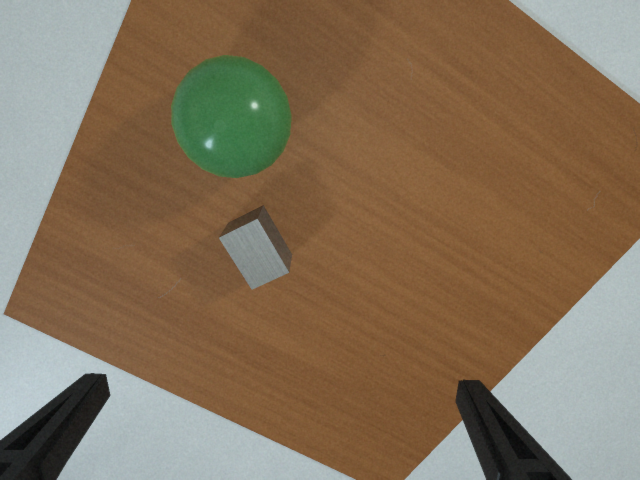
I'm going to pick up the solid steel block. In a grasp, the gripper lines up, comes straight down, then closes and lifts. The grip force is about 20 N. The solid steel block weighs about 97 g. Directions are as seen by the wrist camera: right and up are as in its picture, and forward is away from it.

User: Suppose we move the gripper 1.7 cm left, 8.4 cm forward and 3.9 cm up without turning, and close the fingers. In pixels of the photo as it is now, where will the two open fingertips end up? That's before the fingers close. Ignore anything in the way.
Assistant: (159, 243) and (364, 247)

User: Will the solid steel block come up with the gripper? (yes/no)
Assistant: yes

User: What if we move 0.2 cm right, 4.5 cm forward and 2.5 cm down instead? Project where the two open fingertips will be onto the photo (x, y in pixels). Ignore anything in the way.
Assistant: (169, 411) and (423, 415)
